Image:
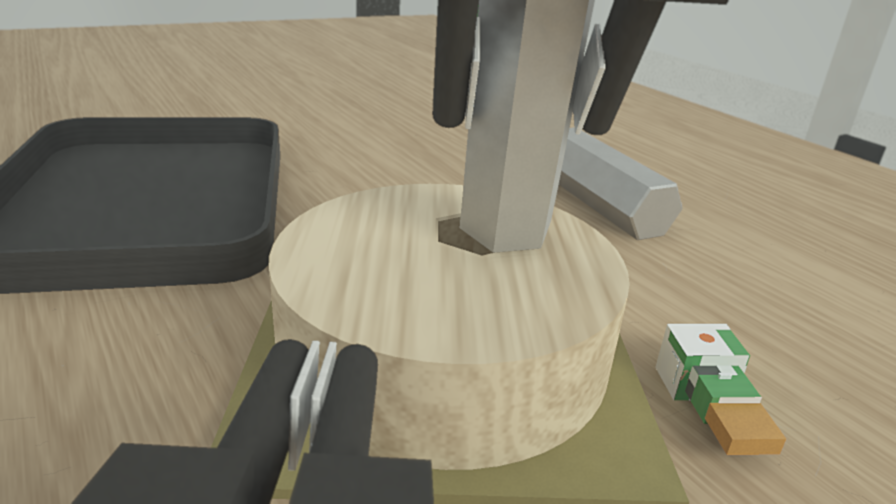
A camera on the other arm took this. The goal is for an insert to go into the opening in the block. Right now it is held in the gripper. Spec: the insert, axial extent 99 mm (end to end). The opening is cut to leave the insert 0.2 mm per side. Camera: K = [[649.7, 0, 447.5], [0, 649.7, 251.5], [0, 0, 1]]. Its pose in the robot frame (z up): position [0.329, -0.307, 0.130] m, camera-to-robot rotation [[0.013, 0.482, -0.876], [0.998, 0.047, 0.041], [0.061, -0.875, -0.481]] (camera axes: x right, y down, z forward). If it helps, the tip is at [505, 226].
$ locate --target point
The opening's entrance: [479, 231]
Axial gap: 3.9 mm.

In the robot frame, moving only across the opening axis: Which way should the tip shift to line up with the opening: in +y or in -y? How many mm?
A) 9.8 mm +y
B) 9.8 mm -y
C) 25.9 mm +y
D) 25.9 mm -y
B
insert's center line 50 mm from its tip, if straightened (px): [520, 97]
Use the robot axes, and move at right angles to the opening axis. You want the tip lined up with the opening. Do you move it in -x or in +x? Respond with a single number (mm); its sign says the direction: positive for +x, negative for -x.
-2.5
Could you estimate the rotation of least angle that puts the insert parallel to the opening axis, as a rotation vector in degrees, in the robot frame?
[0, -11, 0]
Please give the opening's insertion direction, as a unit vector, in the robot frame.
[0.00, 0.00, -1.00]
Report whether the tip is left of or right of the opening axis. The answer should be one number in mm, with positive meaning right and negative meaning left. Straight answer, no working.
10.0
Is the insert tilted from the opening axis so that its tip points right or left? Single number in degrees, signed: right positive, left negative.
-1.0
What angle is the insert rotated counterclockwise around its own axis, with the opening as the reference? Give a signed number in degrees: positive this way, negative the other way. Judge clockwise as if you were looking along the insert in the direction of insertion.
-18.7
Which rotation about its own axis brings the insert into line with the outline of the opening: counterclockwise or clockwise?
counterclockwise
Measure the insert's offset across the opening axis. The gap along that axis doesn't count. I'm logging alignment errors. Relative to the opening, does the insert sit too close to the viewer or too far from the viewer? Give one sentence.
It sits too close to the viewer.
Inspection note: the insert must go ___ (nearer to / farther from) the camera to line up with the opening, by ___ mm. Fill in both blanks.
Farther from, 1.3 mm
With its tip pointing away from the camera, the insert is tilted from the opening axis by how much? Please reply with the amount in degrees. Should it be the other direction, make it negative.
11.0
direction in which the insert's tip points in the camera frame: [-0.06, 0.77, 0.64]
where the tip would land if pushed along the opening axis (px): [504, 235]
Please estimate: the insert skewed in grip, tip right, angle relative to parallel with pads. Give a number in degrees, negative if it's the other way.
0.0
